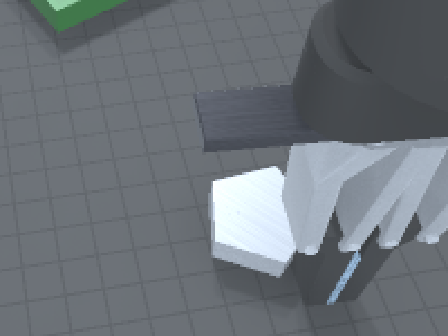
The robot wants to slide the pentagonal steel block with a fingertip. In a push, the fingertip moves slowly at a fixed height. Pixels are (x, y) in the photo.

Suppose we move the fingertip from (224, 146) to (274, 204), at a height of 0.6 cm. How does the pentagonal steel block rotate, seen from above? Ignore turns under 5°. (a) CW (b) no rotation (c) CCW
a
